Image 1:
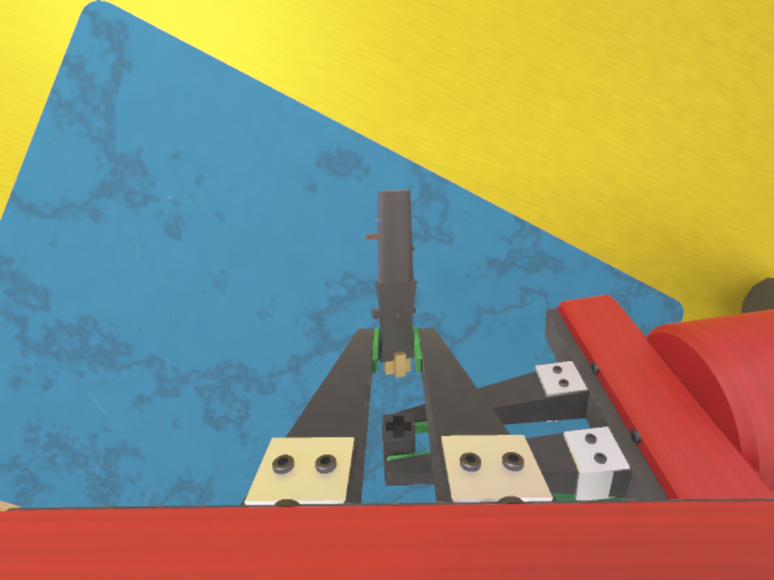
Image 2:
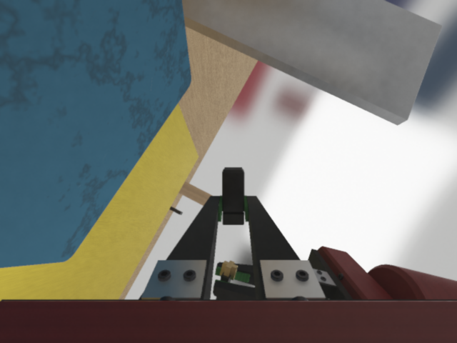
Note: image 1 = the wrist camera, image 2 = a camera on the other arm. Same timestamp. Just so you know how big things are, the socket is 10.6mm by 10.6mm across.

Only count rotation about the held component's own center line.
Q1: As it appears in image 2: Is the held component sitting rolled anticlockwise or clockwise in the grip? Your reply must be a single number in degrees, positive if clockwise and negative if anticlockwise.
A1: +17

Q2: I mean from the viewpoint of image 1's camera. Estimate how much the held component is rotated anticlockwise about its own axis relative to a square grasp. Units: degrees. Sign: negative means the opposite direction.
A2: +17

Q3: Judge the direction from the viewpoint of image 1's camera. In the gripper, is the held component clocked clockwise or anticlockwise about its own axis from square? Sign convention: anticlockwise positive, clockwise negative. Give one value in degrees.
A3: +17
